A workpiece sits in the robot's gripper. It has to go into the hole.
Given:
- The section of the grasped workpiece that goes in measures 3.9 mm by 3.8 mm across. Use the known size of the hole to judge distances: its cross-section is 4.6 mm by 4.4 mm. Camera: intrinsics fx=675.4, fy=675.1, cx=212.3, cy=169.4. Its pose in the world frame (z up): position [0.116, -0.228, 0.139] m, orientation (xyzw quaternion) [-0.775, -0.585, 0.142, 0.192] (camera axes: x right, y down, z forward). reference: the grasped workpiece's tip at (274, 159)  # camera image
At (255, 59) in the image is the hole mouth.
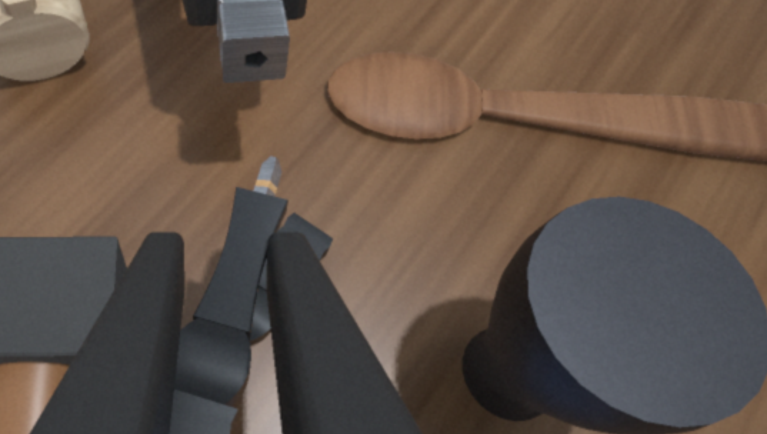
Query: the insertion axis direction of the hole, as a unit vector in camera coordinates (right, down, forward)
[-0.08, -0.83, 0.55]

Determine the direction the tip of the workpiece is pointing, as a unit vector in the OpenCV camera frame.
[0.29, -0.81, 0.50]

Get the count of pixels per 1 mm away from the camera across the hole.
3.4

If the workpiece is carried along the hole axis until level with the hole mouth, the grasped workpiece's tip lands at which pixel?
(259, 63)

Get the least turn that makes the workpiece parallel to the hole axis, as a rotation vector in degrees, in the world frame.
[-2, -1, 21]

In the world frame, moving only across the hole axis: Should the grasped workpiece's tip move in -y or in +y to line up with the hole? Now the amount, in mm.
0.8 mm -y

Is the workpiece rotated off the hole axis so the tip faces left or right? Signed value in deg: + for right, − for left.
+21.6

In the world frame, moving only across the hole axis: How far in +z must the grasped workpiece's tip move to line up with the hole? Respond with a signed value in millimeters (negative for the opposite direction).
+1.0

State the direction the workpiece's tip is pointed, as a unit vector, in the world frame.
[-0.84, 0.55, -0.06]

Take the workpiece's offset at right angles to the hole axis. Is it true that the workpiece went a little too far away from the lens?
Yes

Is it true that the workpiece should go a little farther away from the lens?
No

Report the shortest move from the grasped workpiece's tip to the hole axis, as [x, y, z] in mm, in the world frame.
[-0.3, -0.8, 1.0]

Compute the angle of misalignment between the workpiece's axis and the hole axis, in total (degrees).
21.6
